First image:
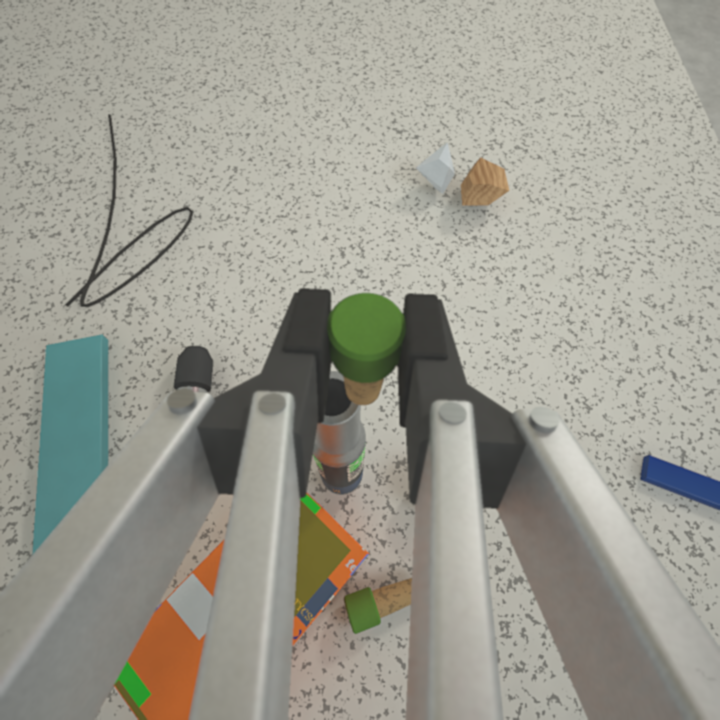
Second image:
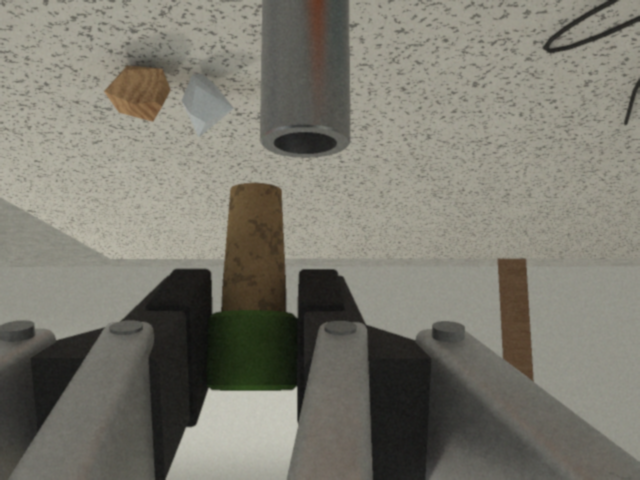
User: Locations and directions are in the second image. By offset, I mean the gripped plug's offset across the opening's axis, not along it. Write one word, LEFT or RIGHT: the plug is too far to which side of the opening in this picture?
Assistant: LEFT
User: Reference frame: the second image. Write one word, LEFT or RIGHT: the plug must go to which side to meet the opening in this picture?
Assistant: RIGHT
